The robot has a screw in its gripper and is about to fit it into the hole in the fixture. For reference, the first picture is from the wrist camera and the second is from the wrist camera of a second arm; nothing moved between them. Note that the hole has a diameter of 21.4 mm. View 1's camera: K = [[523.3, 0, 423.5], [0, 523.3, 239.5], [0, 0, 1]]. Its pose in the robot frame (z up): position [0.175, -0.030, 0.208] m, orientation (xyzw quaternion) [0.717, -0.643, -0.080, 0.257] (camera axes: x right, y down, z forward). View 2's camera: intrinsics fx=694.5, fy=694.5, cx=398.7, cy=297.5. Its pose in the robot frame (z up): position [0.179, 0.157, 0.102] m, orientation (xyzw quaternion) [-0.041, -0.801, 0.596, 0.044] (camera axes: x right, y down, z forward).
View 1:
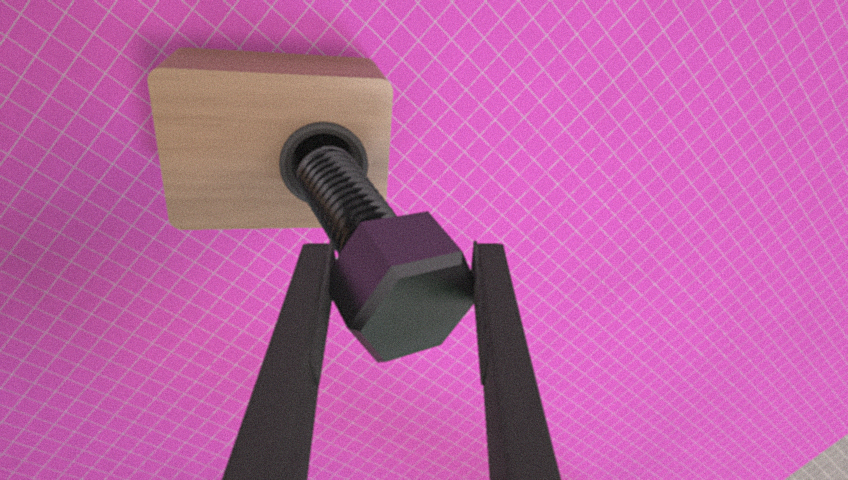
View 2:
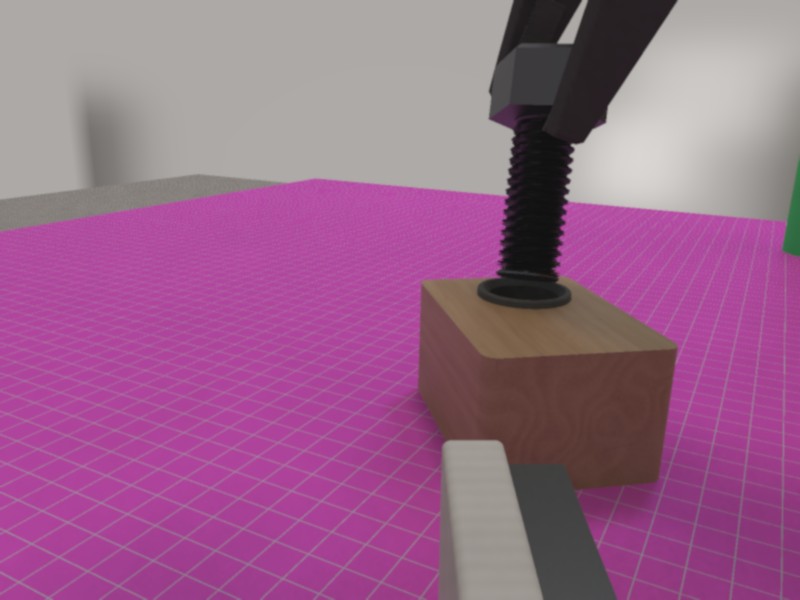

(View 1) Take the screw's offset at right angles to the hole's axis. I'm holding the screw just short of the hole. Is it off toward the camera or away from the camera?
It's off away from the camera.
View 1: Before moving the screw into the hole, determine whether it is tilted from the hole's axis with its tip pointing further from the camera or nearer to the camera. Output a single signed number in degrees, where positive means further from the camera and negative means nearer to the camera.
-12
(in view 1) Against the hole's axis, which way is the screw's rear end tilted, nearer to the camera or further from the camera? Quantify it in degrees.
12 degrees further
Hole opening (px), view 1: (324, 166)
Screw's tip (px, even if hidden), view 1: (325, 172)
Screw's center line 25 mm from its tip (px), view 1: (354, 214)
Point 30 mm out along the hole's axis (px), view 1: (330, 204)
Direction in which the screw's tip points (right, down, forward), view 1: [-0.46, -0.58, 0.67]
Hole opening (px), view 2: (524, 288)
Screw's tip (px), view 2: (526, 278)
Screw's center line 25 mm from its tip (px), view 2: (536, 198)
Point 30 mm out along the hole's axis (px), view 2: (531, 190)
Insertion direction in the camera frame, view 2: [-0.02, 0.96, 0.29]
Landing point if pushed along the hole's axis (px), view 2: (526, 288)
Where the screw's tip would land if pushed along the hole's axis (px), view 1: (324, 168)
